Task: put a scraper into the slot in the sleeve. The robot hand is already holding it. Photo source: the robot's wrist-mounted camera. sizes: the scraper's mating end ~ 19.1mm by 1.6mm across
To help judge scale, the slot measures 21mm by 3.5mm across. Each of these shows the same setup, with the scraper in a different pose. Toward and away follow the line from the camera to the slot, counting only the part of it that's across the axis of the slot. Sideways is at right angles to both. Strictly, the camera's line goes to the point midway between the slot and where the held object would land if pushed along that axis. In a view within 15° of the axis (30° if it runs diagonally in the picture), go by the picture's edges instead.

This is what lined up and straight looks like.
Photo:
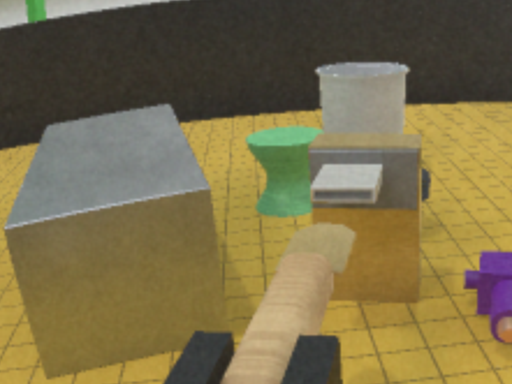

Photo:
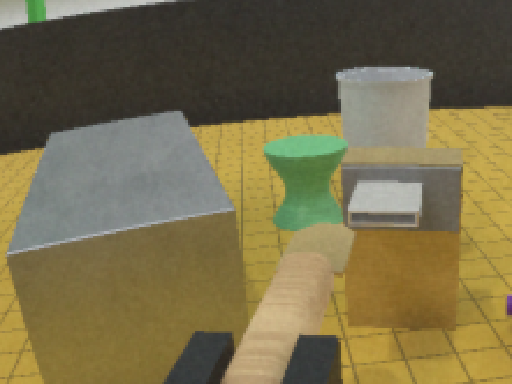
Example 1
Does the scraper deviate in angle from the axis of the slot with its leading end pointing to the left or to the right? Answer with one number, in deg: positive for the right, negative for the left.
0
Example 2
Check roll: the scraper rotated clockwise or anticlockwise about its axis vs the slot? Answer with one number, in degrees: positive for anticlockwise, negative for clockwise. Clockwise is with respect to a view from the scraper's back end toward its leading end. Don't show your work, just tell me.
0
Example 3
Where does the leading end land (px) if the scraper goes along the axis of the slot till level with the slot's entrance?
(332, 217)
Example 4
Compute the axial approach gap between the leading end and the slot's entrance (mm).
6.4 mm

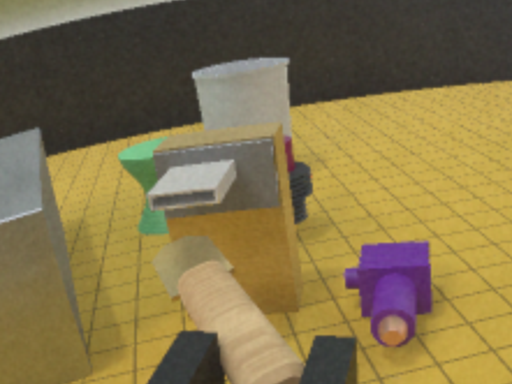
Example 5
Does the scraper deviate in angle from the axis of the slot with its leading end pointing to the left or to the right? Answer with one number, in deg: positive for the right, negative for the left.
-28
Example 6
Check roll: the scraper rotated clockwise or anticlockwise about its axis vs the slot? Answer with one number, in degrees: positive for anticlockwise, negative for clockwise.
9
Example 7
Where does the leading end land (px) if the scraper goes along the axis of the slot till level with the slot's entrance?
(177, 237)
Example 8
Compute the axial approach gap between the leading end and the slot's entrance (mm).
3.9 mm

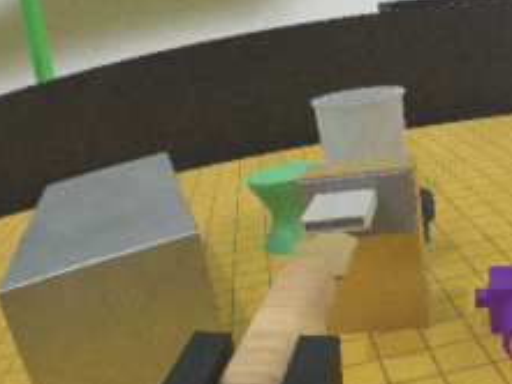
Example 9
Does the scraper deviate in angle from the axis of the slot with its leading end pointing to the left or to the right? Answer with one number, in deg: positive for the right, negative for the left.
0
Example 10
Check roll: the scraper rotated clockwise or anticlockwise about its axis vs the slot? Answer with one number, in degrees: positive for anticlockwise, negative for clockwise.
-1
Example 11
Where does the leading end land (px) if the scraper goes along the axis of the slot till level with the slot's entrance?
(339, 217)
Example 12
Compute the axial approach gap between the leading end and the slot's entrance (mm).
16.2 mm

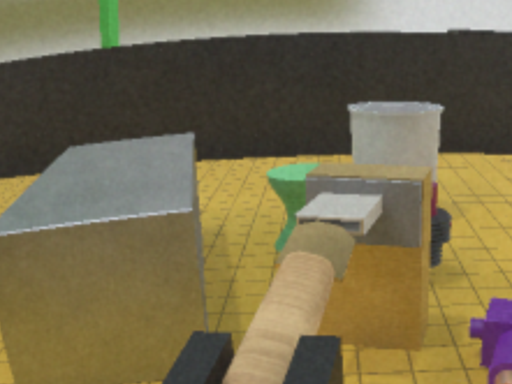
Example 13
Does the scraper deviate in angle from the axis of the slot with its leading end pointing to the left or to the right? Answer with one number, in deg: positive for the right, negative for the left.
-6
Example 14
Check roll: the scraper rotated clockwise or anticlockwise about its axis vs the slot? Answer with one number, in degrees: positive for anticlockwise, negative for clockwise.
-14
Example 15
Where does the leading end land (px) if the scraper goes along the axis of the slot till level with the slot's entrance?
(334, 220)
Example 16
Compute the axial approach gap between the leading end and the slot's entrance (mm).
5.7 mm

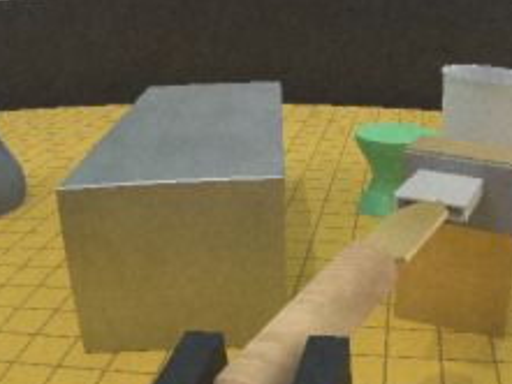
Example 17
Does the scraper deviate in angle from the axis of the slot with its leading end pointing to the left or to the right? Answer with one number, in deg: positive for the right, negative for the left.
9
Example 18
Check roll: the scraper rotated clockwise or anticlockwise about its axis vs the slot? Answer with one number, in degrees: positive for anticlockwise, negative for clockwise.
18
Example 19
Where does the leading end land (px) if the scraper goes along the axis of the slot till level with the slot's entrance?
(435, 195)
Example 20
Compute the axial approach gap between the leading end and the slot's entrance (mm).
7.2 mm

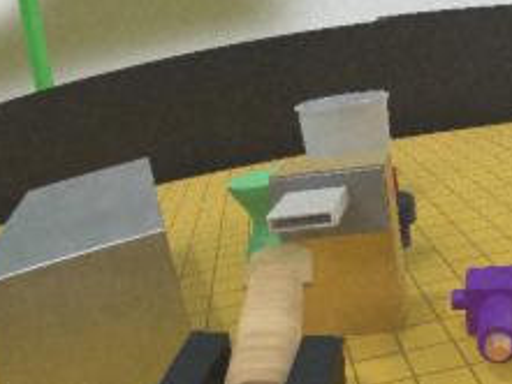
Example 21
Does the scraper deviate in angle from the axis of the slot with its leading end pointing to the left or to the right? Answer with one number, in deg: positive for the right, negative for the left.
-11
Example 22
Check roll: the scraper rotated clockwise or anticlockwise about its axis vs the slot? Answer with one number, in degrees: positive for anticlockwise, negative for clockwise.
-7
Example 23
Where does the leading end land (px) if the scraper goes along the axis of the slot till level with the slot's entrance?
(290, 235)
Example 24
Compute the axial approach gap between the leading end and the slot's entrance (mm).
10.0 mm
